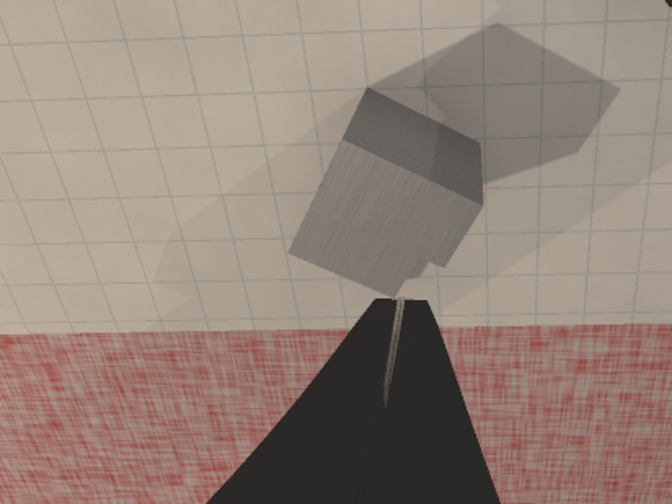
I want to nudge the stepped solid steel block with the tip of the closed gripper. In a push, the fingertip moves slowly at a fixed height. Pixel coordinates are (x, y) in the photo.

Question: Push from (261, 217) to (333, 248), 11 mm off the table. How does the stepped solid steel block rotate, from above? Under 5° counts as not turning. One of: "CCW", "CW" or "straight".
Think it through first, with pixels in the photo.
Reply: In the photo, it goes mostly right.
The center of mass is at (391, 189). Projected to the push's height, it's at (394, 176).
The push's line passes below the center of mass.
Pushing right, below the center of mass, turns it counterclockwise.
Answer: CCW
